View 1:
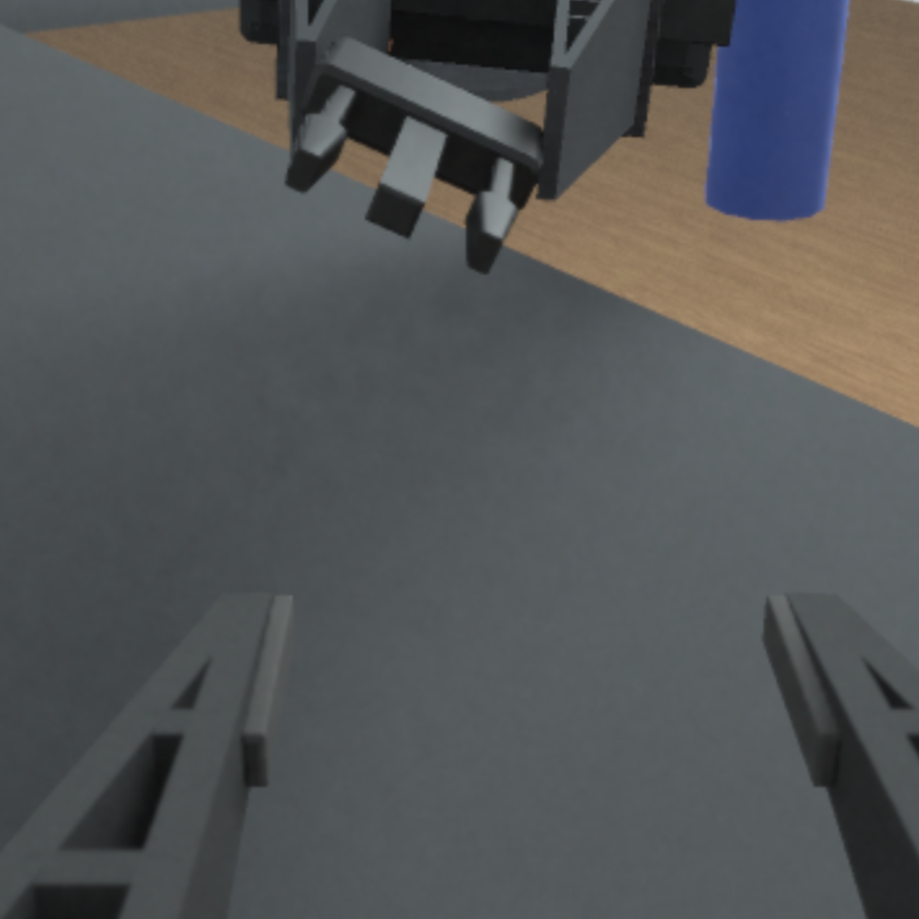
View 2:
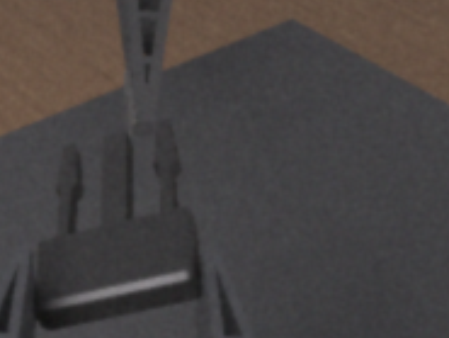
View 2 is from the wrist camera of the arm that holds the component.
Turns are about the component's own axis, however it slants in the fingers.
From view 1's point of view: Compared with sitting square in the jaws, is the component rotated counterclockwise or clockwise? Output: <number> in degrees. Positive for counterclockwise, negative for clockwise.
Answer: -19

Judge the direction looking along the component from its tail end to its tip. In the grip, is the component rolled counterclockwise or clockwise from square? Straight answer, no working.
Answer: Counterclockwise

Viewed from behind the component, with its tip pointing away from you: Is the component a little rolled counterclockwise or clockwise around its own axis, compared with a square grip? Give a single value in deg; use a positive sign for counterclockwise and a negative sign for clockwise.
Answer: 19

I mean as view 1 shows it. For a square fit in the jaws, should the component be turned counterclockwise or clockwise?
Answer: Counterclockwise

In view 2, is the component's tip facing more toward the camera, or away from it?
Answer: Away
